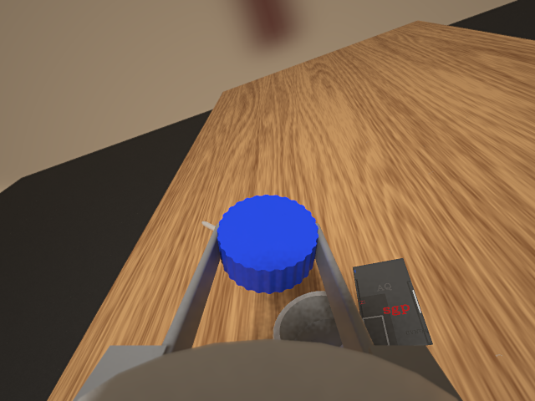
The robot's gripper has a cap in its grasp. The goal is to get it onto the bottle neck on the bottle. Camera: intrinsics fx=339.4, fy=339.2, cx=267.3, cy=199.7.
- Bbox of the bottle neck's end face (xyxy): [274, 291, 357, 364]
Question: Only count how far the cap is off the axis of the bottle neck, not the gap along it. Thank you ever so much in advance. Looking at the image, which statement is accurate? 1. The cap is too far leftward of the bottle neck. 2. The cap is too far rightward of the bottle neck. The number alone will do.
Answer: 1
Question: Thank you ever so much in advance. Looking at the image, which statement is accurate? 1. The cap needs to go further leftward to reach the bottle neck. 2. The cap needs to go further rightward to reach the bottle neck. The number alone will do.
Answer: 2
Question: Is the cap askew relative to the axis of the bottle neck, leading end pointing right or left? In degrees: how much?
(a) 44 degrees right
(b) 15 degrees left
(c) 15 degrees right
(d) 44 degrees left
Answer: b
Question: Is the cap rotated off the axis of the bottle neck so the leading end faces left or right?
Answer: Left
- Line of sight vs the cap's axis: 38 degrees
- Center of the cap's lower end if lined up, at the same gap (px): (295, 280)
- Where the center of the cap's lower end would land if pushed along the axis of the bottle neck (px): (286, 292)
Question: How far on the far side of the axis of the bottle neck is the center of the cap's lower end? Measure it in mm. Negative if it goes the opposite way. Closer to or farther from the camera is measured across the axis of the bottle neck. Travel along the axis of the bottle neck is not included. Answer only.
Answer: 26.2
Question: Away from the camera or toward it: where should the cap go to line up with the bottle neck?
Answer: Toward it
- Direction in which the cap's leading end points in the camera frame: [0.00, 0.72, 0.69]
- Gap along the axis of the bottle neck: 29.4 mm
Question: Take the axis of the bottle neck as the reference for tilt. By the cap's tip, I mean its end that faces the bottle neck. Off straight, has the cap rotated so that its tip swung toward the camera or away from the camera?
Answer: Away from the camera
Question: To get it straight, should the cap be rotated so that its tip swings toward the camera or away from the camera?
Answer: Toward the camera
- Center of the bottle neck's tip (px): (314, 324)
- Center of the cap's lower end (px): (267, 252)
